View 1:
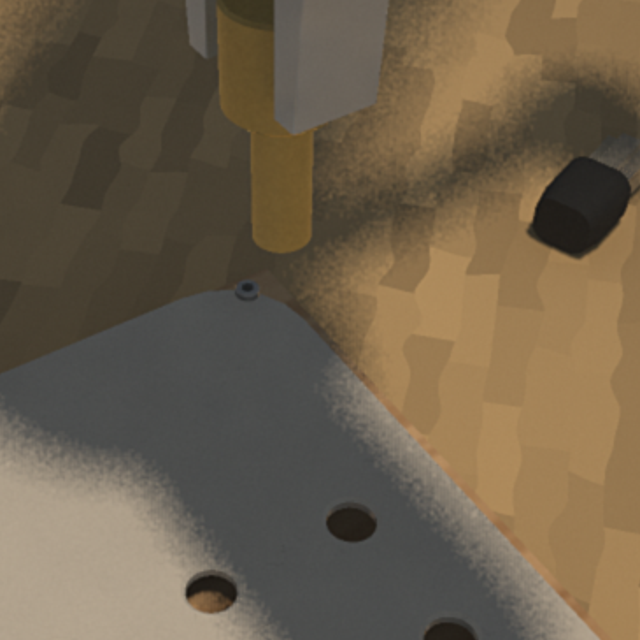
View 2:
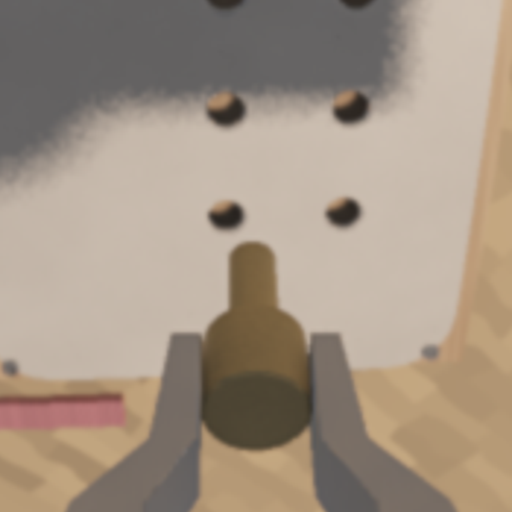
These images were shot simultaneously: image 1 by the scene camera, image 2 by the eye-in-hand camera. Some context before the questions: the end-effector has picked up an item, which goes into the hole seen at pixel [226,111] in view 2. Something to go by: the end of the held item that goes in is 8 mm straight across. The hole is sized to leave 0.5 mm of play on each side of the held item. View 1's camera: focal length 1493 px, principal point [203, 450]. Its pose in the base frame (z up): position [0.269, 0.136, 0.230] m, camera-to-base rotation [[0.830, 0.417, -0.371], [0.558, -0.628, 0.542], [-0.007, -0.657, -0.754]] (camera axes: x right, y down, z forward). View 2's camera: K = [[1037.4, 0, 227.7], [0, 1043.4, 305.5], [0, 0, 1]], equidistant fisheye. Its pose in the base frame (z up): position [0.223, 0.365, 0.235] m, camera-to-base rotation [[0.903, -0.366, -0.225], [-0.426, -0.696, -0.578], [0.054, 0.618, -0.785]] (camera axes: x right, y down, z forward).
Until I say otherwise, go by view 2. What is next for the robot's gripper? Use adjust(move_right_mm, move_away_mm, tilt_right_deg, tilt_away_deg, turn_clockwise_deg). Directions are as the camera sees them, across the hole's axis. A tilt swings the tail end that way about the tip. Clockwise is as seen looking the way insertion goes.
adjust(-1.5, 11.1, 3, 0, 0)
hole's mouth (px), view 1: [211, 588]
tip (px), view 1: [281, 234]
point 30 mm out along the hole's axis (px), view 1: [210, 474]
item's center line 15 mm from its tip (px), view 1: [281, 140]
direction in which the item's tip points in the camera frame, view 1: [0.04, 0.69, 0.72]
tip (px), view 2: [252, 260]
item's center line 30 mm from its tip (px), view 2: [255, 386]
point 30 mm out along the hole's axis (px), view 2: [233, 179]
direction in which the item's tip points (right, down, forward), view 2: [0.00, -0.62, 0.78]
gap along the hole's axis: 73.9 mm
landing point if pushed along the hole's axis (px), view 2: [227, 67]
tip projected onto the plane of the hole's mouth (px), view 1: [267, 562]
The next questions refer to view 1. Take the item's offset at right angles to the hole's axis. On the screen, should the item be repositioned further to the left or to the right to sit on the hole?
It should be repositioned further to the left.
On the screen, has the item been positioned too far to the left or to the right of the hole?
It has been positioned too far to the right.
